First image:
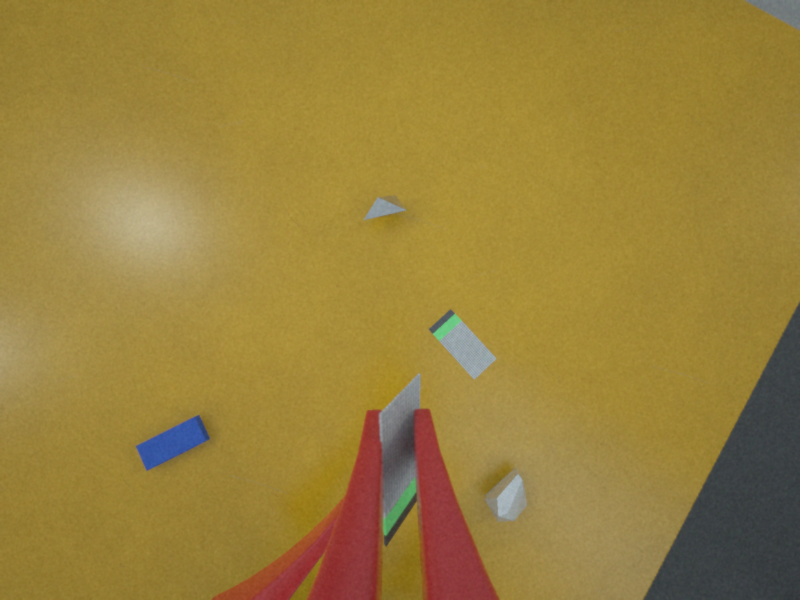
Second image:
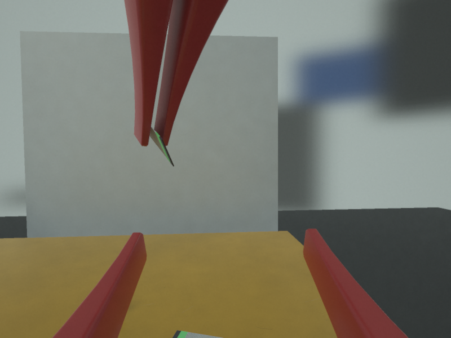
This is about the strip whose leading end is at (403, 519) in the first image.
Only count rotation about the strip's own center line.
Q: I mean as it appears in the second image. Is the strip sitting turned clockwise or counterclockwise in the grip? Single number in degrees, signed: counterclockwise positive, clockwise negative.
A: +31
